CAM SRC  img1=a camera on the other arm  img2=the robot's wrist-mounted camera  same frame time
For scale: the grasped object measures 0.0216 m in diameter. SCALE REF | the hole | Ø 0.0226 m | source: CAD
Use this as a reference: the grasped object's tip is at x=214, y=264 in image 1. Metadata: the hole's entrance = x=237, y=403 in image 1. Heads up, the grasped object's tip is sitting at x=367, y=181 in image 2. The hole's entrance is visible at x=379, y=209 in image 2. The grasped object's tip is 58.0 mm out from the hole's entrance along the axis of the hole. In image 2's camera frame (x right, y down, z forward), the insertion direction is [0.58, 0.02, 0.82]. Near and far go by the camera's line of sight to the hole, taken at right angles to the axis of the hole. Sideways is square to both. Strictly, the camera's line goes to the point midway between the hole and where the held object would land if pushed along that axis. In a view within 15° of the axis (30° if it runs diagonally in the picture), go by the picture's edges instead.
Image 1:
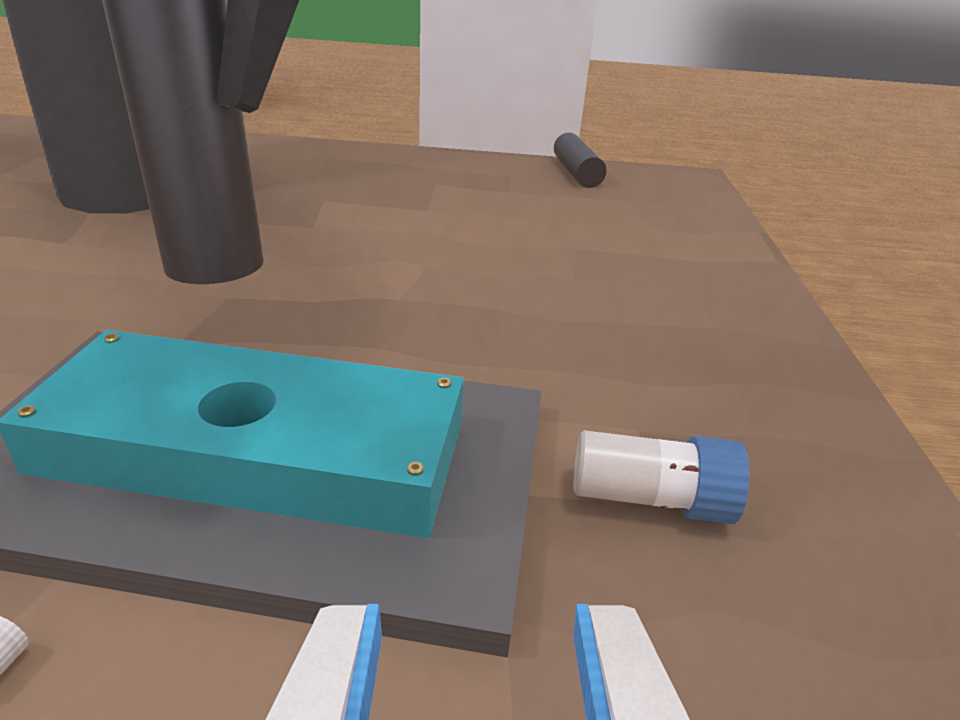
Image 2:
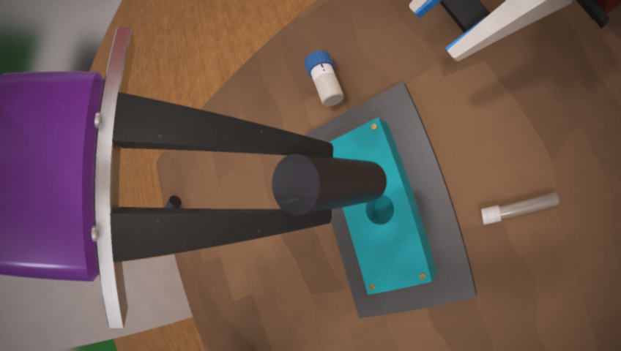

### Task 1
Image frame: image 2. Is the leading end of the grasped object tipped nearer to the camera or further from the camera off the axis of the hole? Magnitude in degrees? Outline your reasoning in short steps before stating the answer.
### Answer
Leading end at x=367, y=181
50 mm back along its center line: x=312, y=184
If it were straight, that would be at x=314, y=178
The difference has a component of 2.7 px further from the camera
At about 2.2 px/mm, that's 2.7 / 2.2 = 1.2 mm
Its tail end leans asin(1.2 / 50) = 1° that way, so its leading end points nearer to the camera
Final answer: 1 degree nearer
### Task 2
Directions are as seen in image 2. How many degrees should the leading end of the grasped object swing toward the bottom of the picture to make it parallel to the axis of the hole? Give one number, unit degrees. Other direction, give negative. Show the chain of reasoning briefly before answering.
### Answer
Leading end at x=367, y=181
50 mm back along its center line: x=312, y=184
If it were straight, that would be at x=314, y=178
The difference has a component of 4.8 px toward the bottom of the picture
At about 2.65 px/mm, that's 4.8 / 2.65 = 1.8 mm
Its tail end leans asin(1.8 / 50) = 2° that way, so its leading end points toward the top of the picture
Final answer: 2
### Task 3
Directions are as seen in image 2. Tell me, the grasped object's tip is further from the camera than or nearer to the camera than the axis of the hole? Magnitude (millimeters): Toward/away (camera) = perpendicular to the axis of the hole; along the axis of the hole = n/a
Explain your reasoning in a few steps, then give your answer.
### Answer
Image 2: leading end at x=367, y=181, hole at x=379, y=209
Image 1: leading end at x=214, y=264, hole at x=237, y=403
Let g be the gap along the axis, d the offset away from image 2's camera, and s the offset downward in image 2
s ≈ -17.8 mm
In image 2 it looks 3.3 mm out along the axis: 0.37 g + 0.92 d + 0.11 s = 3.3
In image 1 it looks 32.2 mm out along the axis: 0.81 g + 0.42 d + 0.41 s = 32.2
Solving: g = 57.9 mm, d = -17.6 mm
Final answer: 17.6 mm nearer
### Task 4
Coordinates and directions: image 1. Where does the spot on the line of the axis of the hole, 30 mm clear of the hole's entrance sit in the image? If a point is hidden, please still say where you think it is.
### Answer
x=222, y=317
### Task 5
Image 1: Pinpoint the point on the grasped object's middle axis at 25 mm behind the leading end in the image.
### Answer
x=194, y=153
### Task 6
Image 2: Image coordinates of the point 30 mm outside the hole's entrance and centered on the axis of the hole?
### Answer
x=362, y=212
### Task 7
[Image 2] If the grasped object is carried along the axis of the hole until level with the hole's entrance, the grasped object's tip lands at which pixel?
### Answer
x=400, y=183
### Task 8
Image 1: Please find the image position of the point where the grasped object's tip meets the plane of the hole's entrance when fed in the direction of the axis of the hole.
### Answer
x=248, y=455
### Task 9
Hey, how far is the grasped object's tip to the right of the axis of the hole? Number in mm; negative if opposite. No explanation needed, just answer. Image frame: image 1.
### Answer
0.4
